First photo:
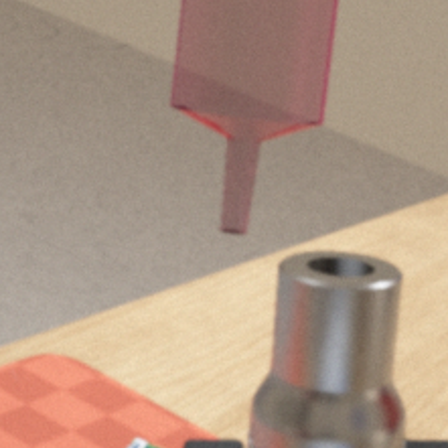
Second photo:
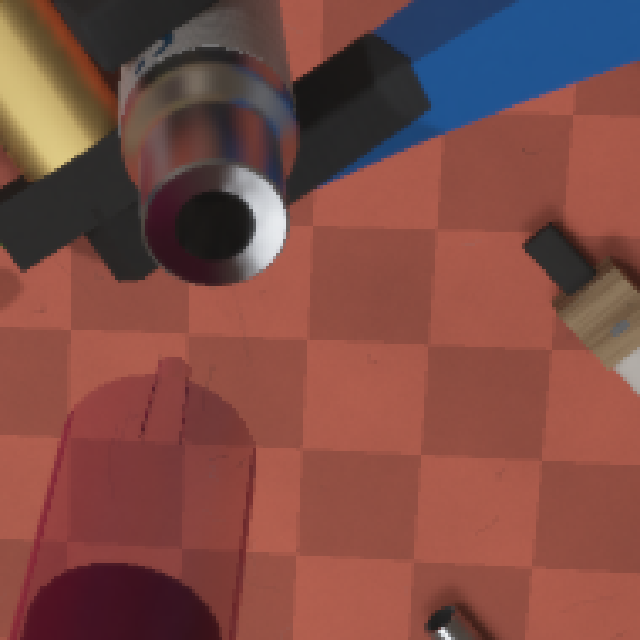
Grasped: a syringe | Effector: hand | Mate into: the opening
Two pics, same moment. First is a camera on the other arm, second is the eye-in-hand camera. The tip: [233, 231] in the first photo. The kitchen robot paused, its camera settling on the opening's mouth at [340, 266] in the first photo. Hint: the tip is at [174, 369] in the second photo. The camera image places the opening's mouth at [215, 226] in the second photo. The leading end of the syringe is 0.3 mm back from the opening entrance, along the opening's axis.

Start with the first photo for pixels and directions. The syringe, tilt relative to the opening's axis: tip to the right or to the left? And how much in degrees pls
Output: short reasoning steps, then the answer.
Tip at [233, 231]
20 mm back along its center line: [252, 66]
If it were straight, that would be at [243, 66]
The difference has a component of 8.2 px to the right
At about 8.49 px/mm, that's 8.2 / 8.49 = 1.0 mm
Its tail end leans asin(1.0 / 20) = 3° that way, so its tip points to the left
=> 3° left
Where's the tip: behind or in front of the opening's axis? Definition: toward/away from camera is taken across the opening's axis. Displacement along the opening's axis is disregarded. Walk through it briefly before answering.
The first photo: tip at [233, 231], opening at [340, 266]
The second photo: tip at [174, 369], opening at [215, 226]
Let g be the gap along the axis, d the offset away from the first photo's camera, and s the offset to the right in the first photo
s ≈ -12.8 mm
In the first photo it looks 3.1 mm out along the axis: 0.96 g + 0.28 d + 0.01 s = 3.1
In the second photo it looks -5.0 mm across the axis (right is positive): -0.93 d - 0.38 s = -5.0
Solving: g = 0.3 mm, d = 10.6 mm
=> behind
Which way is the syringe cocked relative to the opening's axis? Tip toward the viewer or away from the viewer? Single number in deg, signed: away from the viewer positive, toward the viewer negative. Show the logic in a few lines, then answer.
Tip at [233, 231]
20 mm back along its center line: [252, 66]
If it were straight, that would be at [243, 66]
The difference has a component of 2.4 px away from the viewer
At about 1.08 px/mm, that's 2.4 / 1.08 = 2.2 mm
Its tail end leans asin(2.2 / 20) = 6° that way, so its tip points toward the viewer
=> -6
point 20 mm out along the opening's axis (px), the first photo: [355, 90]
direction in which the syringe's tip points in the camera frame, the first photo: [-0.12, 0.99, 0.11]
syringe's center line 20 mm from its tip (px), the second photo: [150, 493]
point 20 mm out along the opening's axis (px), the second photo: [223, 342]
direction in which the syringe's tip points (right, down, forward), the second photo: [0.18, -0.52, 0.83]
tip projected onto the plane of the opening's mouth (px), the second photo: [174, 367]
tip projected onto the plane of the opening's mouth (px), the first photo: [233, 234]
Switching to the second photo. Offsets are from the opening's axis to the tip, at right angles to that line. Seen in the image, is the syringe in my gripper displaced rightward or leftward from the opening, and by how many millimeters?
Leftward, 4.6 mm
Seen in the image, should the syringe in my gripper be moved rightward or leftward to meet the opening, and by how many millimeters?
Rightward, 4.6 mm
